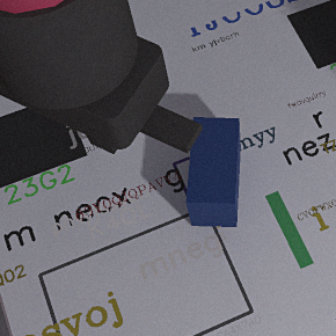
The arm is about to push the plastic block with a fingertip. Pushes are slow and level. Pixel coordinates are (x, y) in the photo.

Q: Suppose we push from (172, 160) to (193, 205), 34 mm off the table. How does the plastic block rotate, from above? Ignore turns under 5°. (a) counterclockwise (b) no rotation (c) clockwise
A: a

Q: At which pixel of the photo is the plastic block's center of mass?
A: (215, 172)

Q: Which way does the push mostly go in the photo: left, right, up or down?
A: down
